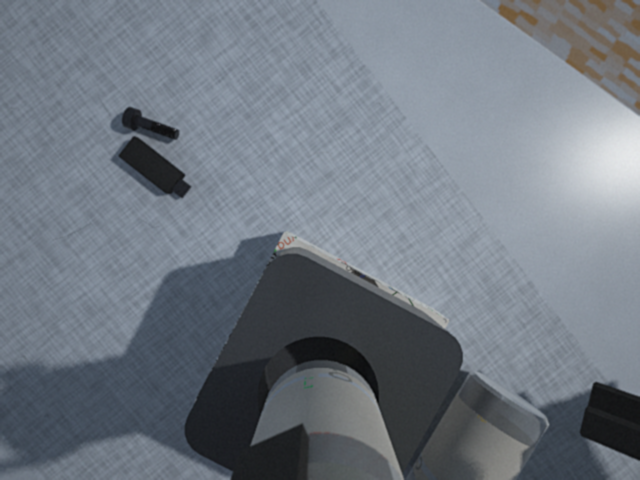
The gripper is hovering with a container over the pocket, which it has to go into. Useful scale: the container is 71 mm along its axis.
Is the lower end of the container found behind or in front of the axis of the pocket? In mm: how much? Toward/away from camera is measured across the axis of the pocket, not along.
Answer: Behind, 1 mm
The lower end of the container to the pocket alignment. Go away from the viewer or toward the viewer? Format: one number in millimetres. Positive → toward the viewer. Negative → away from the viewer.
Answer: 1
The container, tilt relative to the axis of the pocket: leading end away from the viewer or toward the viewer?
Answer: Away
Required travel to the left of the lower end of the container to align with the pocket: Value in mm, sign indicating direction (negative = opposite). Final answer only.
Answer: 1
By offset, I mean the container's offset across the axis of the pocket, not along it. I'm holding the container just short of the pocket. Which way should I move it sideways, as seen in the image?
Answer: Left.
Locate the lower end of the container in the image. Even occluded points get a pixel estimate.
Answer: (321, 415)
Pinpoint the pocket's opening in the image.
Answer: (318, 396)
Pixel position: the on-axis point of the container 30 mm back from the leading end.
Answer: (321, 460)
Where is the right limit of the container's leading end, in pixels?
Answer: (372, 413)
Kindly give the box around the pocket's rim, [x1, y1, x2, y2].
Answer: [257, 336, 378, 455]
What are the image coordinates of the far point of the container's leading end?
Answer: (323, 466)
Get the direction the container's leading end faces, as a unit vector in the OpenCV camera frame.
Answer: [0.00, 0.00, 1.00]
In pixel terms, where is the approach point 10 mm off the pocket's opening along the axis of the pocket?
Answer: (318, 408)
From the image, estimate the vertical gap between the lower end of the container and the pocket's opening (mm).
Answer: 15 mm
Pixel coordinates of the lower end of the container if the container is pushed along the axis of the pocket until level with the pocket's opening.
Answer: (320, 397)
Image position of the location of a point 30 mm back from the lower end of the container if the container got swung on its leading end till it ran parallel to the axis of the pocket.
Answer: (323, 465)
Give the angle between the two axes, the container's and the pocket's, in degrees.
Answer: 3°
